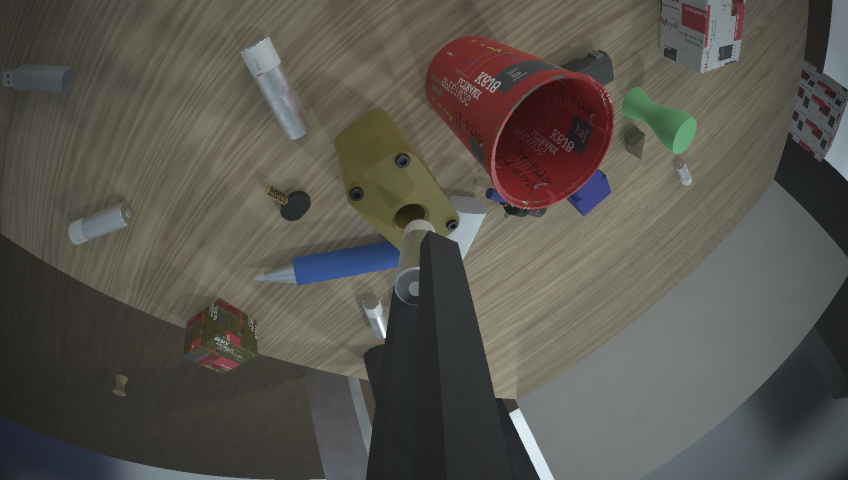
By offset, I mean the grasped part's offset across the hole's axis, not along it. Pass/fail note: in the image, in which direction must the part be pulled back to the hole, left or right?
Left
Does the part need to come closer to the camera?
Yes.
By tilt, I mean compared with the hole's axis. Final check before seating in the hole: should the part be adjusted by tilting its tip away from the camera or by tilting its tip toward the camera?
It should be adjusted by tilting its tip 28.2° toward the camera.
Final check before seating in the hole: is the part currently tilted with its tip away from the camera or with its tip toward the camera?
It is tilted with its tip 28.2° away from the camera.
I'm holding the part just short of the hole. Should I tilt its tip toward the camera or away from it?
Toward the camera.
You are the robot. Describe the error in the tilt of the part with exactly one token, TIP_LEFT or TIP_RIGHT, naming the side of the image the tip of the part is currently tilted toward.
TIP_RIGHT
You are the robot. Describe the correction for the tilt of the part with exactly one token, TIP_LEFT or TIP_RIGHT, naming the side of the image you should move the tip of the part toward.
TIP_LEFT
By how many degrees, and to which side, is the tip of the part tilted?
9.6° to the right
